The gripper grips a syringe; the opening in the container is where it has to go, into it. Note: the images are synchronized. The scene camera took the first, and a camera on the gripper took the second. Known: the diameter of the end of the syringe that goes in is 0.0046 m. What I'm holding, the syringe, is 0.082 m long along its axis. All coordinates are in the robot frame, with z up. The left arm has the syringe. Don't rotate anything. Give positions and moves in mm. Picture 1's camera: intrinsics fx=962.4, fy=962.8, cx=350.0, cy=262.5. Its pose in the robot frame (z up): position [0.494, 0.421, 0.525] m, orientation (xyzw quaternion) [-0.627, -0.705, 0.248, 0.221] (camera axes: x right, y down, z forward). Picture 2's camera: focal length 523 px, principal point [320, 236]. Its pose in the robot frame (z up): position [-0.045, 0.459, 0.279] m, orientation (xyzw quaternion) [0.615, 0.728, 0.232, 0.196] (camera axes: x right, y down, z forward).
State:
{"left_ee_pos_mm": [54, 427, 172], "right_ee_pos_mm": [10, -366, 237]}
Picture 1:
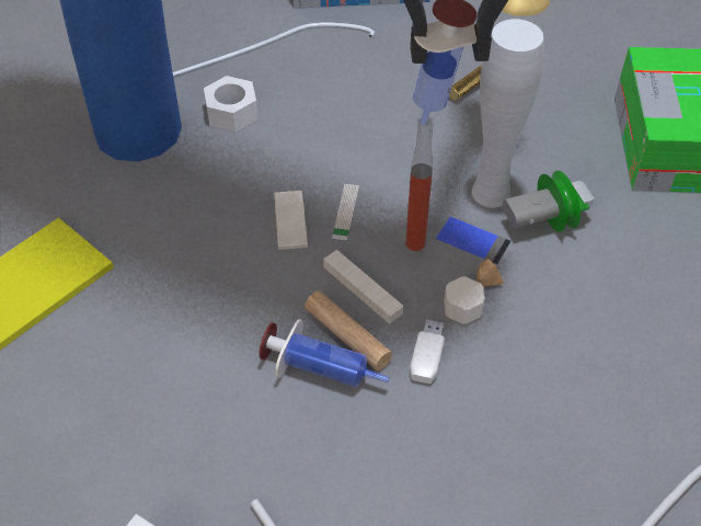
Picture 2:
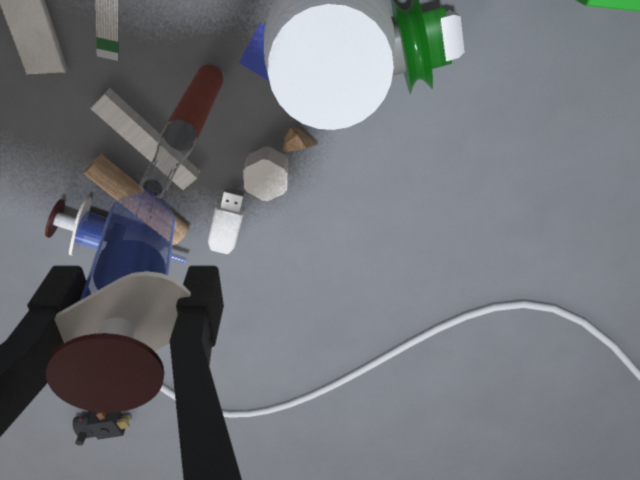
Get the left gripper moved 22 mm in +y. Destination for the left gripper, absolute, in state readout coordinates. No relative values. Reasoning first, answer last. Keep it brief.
Now at [54, 427, 172]
Move by [0, 22, 0]
x: 54 + 0 = 54
y: 427 + 22 = 449
z: 172 + 0 = 172
So: [54, 449, 172]
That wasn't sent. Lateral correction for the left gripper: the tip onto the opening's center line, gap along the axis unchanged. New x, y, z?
[52, 428, 172]
